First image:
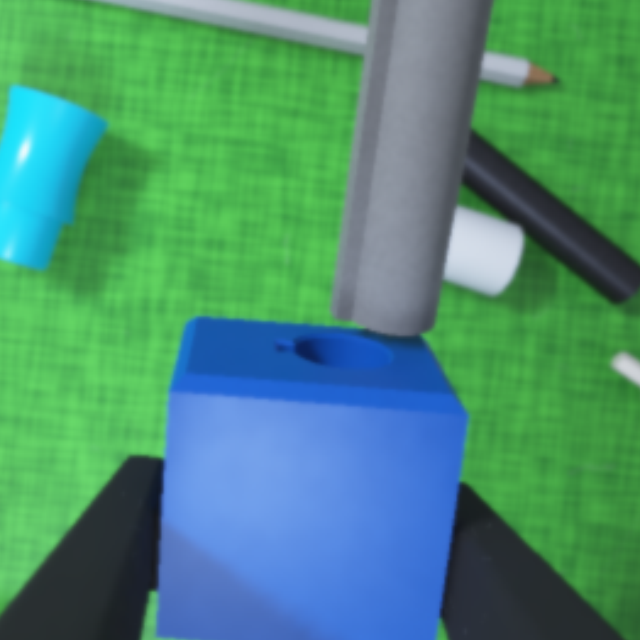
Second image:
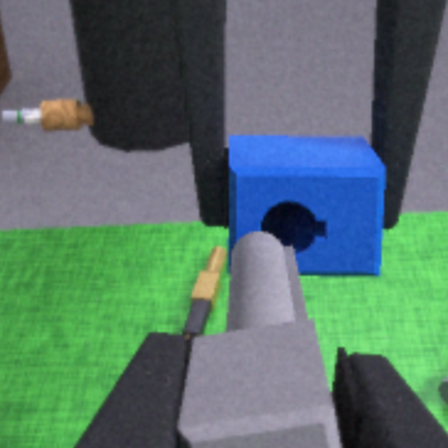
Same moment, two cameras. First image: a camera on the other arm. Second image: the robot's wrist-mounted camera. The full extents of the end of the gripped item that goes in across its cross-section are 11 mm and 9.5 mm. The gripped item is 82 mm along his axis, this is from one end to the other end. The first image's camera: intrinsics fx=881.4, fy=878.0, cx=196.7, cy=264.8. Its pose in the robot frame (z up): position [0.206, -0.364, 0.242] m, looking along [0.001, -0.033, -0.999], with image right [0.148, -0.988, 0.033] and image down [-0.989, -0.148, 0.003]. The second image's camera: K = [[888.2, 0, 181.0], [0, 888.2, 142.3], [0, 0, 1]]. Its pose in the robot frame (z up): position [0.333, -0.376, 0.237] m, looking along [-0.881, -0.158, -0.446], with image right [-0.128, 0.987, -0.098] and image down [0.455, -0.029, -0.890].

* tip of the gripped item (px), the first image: (389,316)
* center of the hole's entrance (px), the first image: (341,350)
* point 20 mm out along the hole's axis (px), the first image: (361,156)
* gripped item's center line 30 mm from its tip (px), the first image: (436,27)
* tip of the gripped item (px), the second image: (258,258)
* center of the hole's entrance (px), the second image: (288,229)
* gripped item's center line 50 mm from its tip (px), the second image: (263,360)
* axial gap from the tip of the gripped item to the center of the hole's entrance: 2.6 mm
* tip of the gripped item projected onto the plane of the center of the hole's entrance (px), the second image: (258,253)
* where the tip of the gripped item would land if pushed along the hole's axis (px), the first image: (387,339)
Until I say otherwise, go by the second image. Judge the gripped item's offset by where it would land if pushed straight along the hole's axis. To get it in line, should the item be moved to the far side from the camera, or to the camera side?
To the camera side, 3.6 mm.
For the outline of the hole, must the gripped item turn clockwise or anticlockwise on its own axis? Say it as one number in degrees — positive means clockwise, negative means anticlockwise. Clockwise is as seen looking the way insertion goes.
11
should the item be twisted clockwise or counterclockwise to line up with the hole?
clockwise
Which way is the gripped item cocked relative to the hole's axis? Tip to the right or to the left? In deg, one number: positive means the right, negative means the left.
0
